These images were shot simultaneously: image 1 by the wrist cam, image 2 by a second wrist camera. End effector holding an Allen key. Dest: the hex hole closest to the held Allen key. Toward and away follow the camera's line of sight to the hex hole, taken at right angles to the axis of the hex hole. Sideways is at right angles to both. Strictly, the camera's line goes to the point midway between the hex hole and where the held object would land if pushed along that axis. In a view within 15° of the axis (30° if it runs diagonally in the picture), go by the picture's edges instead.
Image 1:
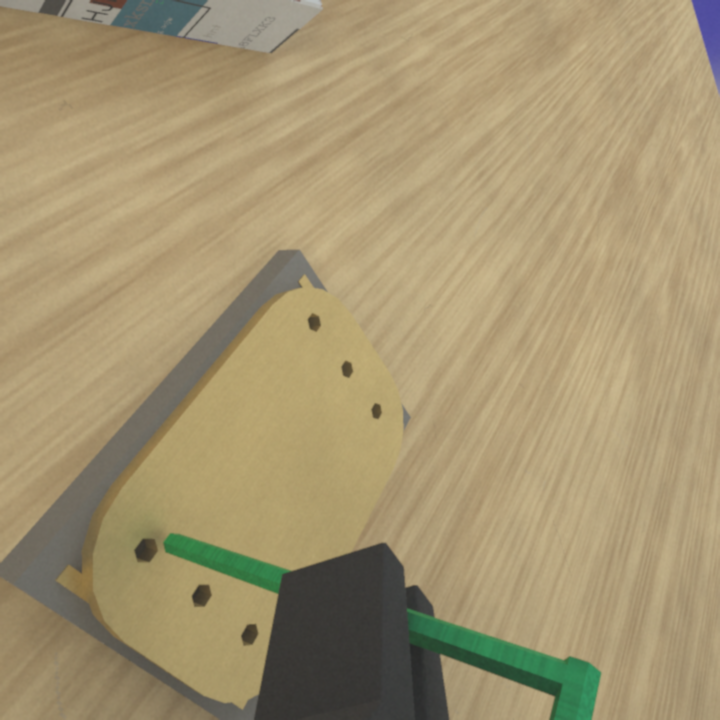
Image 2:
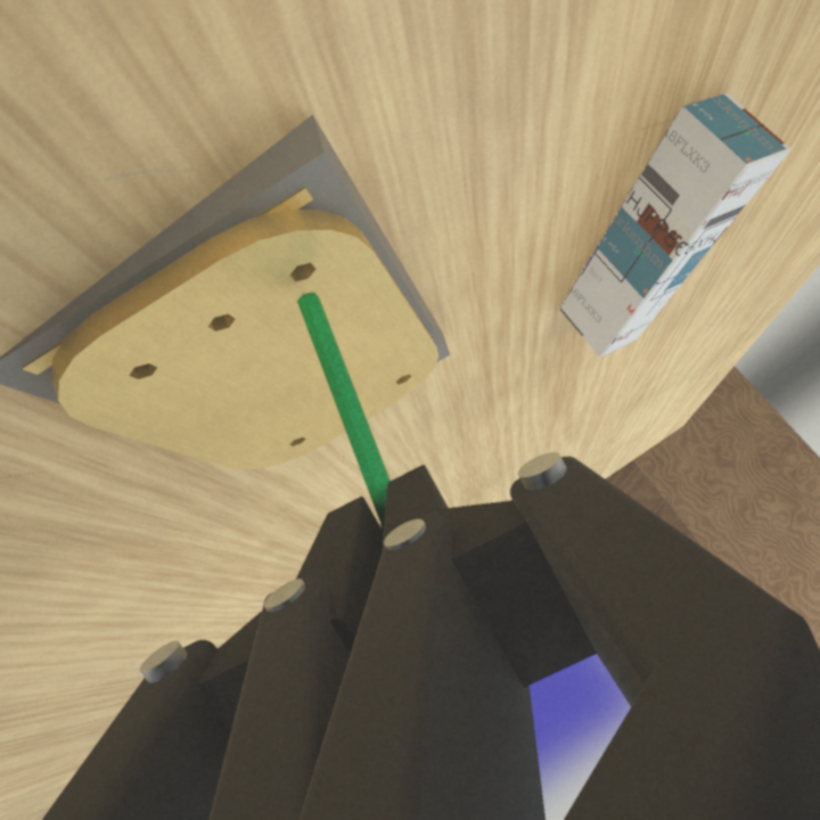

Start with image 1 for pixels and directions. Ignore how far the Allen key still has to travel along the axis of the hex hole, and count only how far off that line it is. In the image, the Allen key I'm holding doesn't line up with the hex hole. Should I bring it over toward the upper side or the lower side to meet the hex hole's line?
lower
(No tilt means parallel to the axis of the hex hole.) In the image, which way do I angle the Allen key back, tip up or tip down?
Tip down
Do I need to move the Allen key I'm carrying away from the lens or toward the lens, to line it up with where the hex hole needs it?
I need to move it toward the lens.
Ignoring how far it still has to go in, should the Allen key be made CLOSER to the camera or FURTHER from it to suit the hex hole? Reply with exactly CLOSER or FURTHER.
CLOSER
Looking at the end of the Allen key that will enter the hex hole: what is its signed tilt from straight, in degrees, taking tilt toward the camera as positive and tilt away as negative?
5°
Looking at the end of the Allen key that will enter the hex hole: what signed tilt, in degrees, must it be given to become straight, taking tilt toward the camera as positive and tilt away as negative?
-5°
